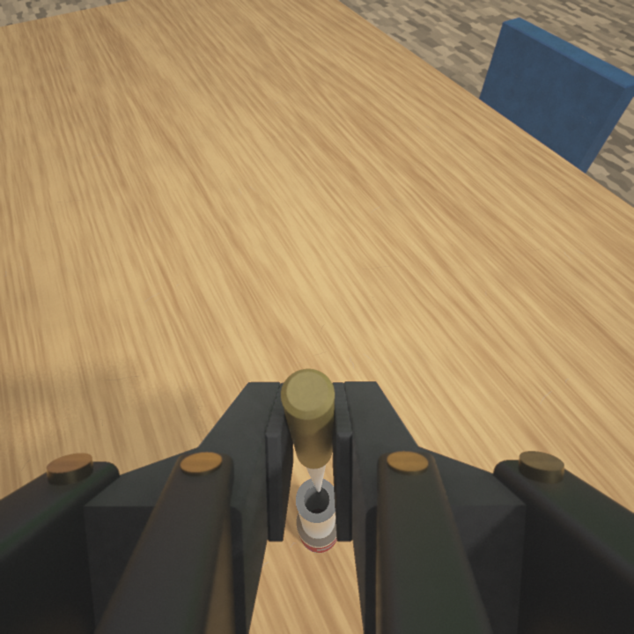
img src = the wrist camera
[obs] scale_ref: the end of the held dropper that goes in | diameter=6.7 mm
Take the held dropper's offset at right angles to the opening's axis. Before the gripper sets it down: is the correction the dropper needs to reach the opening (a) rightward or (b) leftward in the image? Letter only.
b
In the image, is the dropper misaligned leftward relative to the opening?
No
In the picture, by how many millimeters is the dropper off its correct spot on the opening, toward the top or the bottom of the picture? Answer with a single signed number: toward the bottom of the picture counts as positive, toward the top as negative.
+1.4 mm
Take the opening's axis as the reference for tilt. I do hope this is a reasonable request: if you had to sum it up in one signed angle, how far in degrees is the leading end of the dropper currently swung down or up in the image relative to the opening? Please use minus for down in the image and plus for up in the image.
+2.2°
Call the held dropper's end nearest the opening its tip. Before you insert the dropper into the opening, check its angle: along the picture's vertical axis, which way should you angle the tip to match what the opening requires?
Down
